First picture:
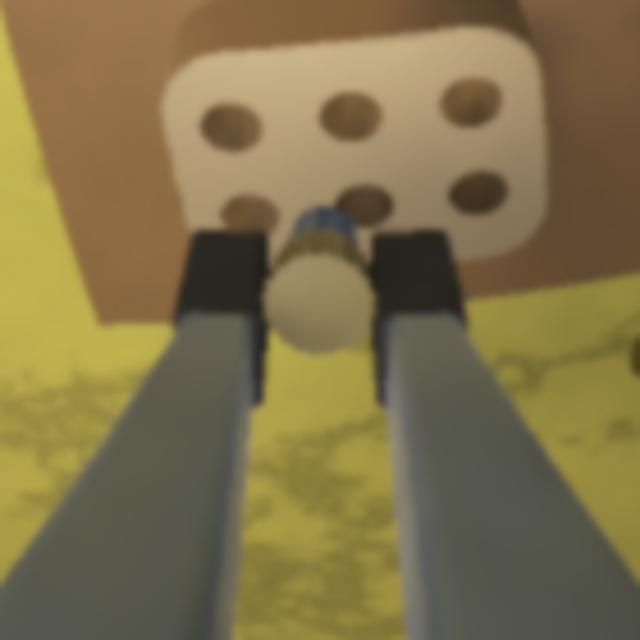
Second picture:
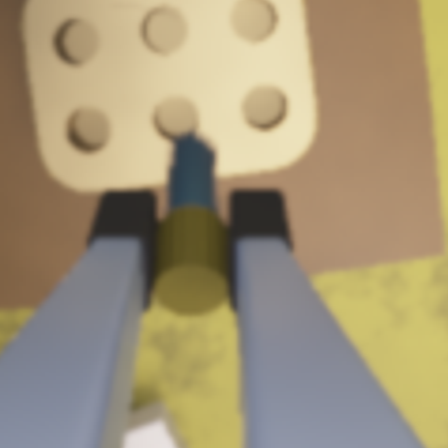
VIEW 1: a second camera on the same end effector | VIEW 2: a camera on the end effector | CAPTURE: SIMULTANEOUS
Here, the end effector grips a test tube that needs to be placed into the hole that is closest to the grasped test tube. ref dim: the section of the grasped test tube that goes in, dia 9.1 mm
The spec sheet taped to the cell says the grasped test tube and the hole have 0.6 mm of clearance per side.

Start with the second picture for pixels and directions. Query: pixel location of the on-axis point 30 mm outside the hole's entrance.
(169, 134)

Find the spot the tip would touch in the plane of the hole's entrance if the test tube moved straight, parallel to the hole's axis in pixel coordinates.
(195, 129)

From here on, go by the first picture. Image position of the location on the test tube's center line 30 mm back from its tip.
(319, 292)

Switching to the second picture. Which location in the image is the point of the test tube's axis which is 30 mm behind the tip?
(191, 266)

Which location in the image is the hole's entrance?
(176, 119)

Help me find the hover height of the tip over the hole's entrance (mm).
31.8 mm

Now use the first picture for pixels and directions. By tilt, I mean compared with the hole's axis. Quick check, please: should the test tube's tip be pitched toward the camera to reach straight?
Yes

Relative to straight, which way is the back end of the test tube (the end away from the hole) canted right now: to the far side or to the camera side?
Camera side

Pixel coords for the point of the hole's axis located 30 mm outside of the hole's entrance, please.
(354, 240)

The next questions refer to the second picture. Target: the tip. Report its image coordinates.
(192, 148)

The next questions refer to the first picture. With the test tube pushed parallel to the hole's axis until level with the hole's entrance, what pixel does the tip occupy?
(324, 105)

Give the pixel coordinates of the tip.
(323, 236)

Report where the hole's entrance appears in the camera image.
(350, 117)

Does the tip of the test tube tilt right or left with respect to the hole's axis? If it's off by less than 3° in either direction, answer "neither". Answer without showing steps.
neither
